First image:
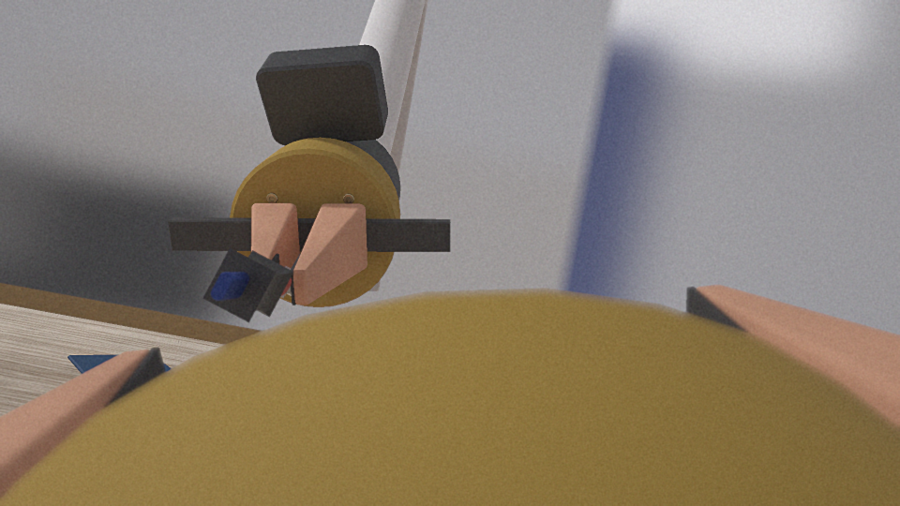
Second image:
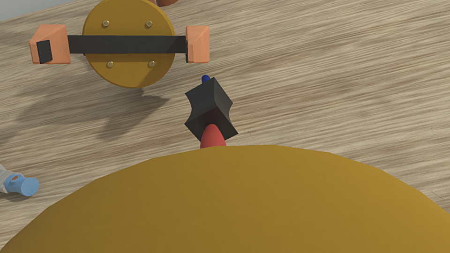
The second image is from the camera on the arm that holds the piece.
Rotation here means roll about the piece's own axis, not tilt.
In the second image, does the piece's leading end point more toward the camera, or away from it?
away
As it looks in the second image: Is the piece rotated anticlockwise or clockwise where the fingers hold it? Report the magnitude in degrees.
27.4° anticlockwise
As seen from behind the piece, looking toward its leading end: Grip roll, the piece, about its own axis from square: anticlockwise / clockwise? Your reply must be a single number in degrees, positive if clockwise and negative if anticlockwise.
-27.4
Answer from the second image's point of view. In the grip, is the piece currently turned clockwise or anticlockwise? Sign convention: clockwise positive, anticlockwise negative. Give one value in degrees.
-27.4
